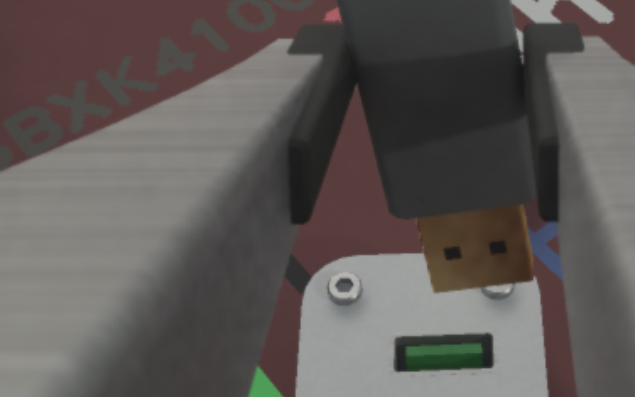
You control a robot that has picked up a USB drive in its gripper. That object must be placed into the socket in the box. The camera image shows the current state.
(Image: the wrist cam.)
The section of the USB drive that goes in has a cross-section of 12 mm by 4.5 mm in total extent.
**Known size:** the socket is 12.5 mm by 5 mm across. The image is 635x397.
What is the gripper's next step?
Swing the USB drive's upper end 9 degrees right and 17 degrees towards the camera, pivoting on its bottom. Move the USB drive 5.1 mm left and 0.9 mm towards the camera. Then slide it straight in.
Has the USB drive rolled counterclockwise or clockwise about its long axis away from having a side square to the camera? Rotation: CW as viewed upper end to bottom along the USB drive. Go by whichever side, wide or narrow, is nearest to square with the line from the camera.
Clockwise
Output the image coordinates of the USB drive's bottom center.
(483, 276)
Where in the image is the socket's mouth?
(443, 352)
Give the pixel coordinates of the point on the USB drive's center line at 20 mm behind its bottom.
(454, 136)
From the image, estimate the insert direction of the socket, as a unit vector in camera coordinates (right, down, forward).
[-0.01, 0.72, 0.69]
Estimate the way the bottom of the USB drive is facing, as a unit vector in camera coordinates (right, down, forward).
[0.16, 0.88, 0.45]
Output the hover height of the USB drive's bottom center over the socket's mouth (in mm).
15.0
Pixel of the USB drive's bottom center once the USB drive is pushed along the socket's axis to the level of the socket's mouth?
(484, 344)
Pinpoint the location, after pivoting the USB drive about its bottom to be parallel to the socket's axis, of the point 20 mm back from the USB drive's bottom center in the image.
(483, 170)
